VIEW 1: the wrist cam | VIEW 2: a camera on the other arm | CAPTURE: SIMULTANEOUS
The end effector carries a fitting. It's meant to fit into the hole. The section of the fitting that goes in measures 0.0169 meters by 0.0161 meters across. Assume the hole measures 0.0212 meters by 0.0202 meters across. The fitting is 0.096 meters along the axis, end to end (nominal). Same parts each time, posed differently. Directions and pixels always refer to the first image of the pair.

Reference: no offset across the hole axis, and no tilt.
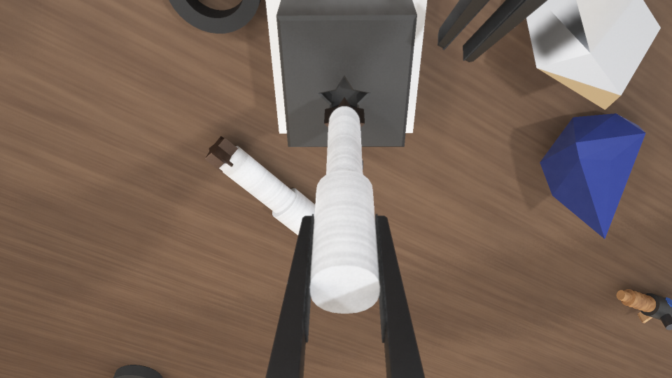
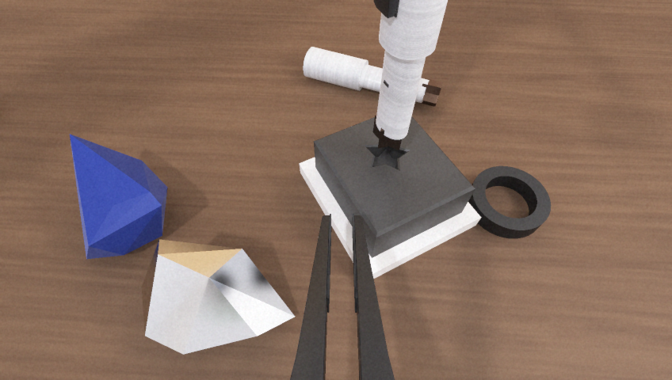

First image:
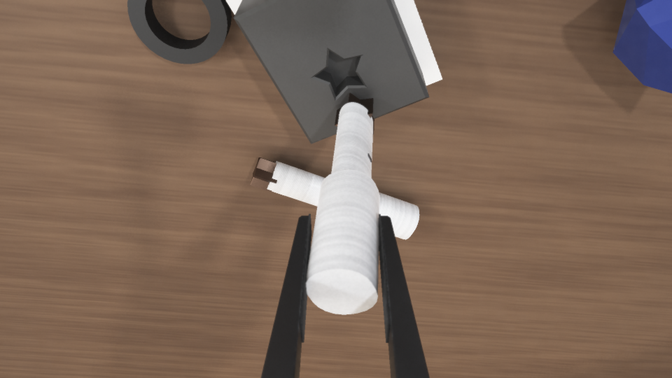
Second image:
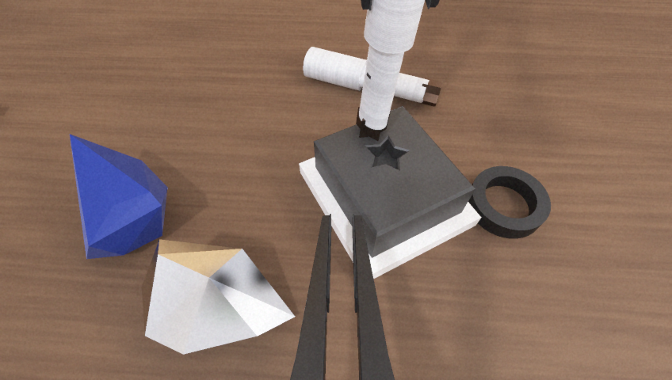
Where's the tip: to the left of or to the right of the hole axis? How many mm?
7 mm right

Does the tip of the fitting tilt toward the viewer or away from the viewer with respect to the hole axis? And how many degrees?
2° toward

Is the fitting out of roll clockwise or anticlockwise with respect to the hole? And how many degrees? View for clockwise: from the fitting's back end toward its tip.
3° clockwise

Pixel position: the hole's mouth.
(340, 74)

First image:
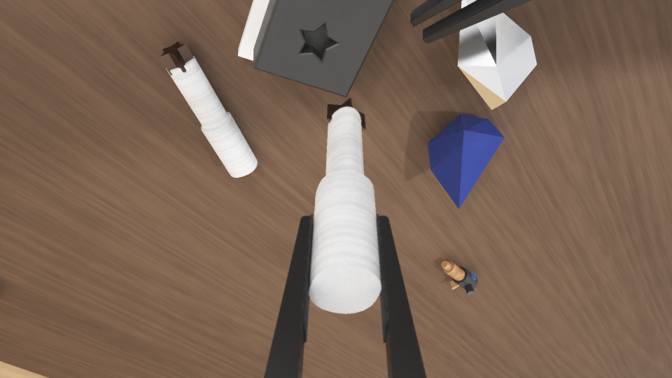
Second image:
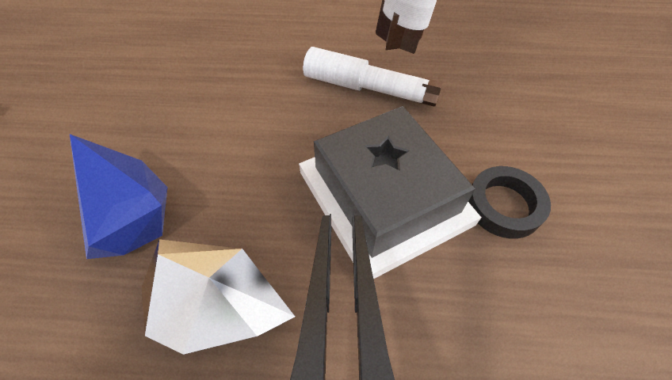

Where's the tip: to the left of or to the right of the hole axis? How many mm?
6 mm right

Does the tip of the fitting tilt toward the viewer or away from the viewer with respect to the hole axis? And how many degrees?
4° away

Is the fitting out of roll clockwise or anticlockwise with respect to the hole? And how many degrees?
6° anticlockwise

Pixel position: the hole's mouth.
(317, 43)
